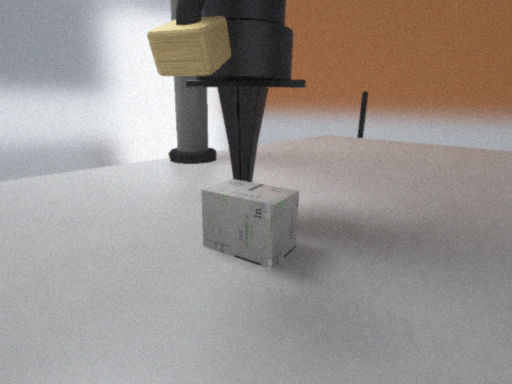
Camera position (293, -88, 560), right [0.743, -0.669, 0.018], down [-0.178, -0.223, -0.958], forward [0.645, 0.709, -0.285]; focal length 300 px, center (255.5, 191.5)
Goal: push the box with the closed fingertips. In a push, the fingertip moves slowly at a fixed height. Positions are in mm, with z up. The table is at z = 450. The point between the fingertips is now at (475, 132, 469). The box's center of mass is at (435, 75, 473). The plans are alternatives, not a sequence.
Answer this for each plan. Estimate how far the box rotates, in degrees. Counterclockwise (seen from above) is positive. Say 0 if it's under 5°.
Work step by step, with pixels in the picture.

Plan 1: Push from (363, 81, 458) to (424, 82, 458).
Center of mass: (250, 219)
Path: (159, 265) to (232, 238)
Looking along the push, its line passes 8 mm left of the center of mass.
Pushing on the left turns it clockwise.
Answer: -16

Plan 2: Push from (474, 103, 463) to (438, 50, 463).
Center of mass: (250, 219)
Path: (262, 210) to (274, 240)
Looking along the push, its line passes 16 mm left of the center of mass.
Pushing on the left turns it clockwise.
Answer: -29

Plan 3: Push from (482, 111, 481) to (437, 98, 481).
Center of mass: (250, 219)
Path: (262, 189) to (233, 201)
Looking along the push, its line passes 22 mm right of the center of mass.
Pushing on the right turns it counterclockwise.
Answer: 23

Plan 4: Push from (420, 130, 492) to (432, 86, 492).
Center of mass: (250, 219)
Path: (194, 184) to (238, 193)
Looking along the push, its line passes 1 mm left of the center of mass.
That leaves almost no lever to turn it.
Answer: 0
